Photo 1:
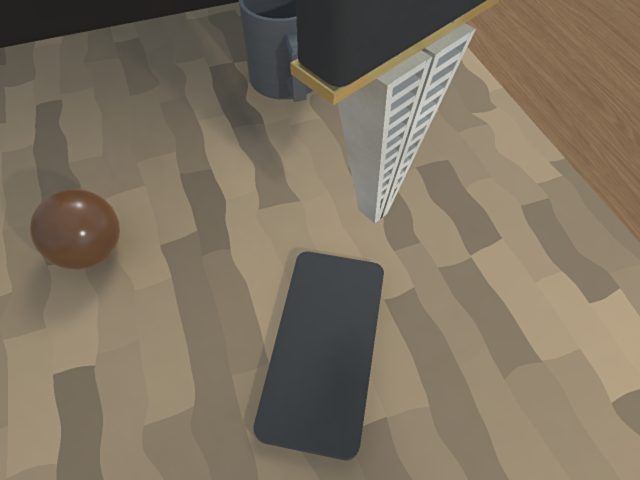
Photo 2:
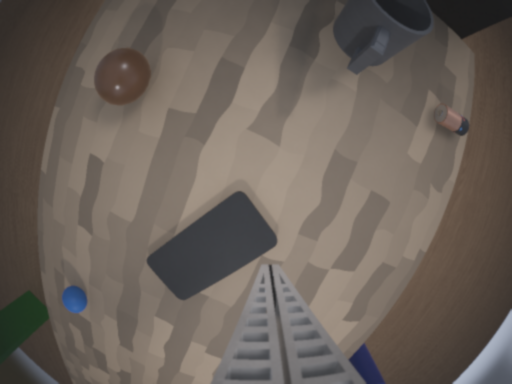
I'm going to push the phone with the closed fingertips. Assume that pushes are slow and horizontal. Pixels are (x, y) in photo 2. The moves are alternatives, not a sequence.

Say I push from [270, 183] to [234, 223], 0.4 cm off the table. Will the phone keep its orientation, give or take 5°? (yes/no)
yes

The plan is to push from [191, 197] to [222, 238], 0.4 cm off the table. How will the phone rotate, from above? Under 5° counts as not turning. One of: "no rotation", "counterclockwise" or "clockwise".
clockwise

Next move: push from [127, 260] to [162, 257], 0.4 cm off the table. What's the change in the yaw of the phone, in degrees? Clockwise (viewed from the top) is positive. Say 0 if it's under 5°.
0

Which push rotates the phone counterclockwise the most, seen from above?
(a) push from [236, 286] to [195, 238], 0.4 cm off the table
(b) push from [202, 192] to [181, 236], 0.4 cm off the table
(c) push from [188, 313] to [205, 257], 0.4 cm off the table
(b)

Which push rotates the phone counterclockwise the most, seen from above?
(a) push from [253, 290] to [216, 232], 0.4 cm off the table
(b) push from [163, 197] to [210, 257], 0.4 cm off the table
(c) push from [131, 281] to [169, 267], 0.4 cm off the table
(a)

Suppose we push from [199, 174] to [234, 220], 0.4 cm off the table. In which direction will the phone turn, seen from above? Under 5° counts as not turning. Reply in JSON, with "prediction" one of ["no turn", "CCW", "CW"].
{"prediction": "CW"}
